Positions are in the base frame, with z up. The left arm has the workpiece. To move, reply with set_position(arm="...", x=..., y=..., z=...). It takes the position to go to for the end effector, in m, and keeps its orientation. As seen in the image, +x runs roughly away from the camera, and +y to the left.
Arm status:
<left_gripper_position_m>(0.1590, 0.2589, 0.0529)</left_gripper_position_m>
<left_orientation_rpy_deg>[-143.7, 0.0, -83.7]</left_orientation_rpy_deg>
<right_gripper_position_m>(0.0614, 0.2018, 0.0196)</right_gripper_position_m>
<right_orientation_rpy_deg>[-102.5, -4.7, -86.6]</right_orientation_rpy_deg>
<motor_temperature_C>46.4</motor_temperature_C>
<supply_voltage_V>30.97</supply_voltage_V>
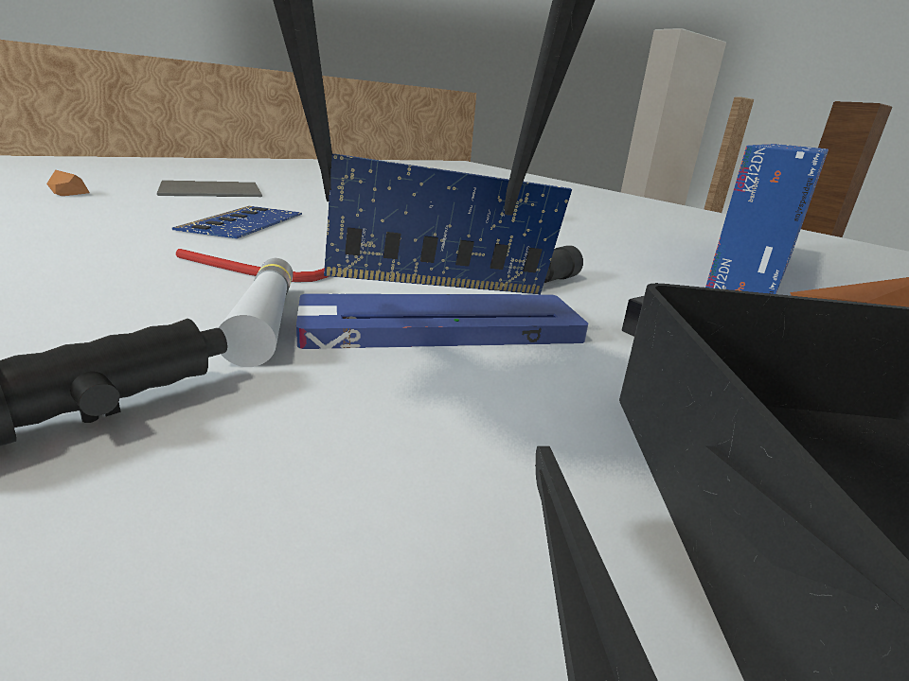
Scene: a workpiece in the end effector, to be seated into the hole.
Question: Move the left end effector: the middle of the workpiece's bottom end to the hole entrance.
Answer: set_position(arm="left", x=0.1607, y=0.2515, z=0.0399)
